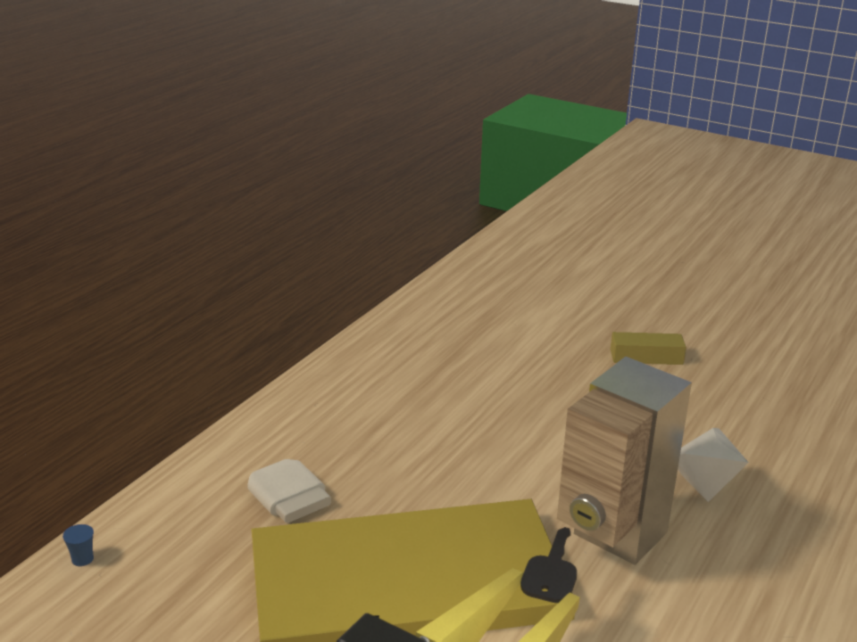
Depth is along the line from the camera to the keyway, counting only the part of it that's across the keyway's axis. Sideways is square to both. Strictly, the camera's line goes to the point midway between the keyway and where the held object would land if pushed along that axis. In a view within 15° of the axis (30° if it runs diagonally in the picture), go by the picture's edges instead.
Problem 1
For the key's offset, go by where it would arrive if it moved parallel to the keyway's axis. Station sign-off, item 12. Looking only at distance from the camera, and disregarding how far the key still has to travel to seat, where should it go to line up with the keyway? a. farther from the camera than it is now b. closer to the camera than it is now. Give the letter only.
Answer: a

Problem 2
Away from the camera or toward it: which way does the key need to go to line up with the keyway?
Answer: away

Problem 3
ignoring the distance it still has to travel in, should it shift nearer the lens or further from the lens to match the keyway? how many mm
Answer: further from the lens, 3 mm

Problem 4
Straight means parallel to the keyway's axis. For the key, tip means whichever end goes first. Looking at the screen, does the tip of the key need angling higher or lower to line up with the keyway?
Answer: Lower

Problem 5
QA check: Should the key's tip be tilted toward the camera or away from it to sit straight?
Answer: The tip should be tilted 4° toward the camera.

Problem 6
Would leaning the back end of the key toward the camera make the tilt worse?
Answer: Yes

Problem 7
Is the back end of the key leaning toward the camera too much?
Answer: Yes
